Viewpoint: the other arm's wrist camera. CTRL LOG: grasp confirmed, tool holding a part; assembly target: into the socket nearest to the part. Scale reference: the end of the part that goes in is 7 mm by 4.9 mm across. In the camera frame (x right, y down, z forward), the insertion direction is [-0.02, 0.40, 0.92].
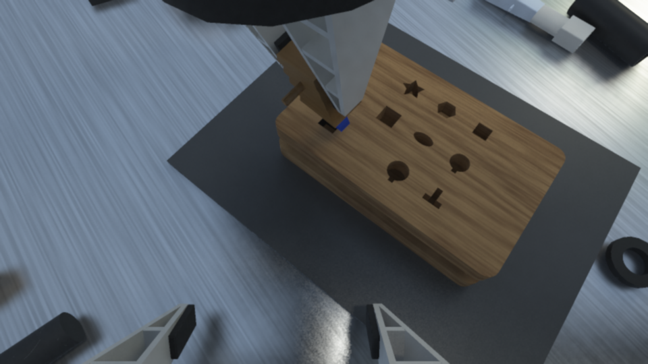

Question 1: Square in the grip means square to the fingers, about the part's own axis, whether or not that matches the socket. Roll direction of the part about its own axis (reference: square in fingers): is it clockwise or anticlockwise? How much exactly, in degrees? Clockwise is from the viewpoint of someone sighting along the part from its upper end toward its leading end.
0.0°
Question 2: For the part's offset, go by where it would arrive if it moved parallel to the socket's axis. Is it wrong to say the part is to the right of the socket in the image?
No
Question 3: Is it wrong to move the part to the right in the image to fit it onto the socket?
Yes
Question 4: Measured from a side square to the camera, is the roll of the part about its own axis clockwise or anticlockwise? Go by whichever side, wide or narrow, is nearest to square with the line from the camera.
Anticlockwise
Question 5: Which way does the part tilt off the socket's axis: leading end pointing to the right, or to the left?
Right
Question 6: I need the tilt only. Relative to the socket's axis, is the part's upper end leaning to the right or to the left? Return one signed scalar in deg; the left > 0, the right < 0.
16.7
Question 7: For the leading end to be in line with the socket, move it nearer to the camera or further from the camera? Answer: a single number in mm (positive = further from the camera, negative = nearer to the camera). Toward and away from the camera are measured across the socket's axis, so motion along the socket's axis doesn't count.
0.4
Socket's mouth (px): [329, 123]
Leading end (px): [340, 123]
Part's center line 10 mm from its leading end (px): [334, 110]
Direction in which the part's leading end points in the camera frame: [0.27, 0.38, 0.88]
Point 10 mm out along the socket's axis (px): [330, 109]
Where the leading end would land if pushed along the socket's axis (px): [339, 125]
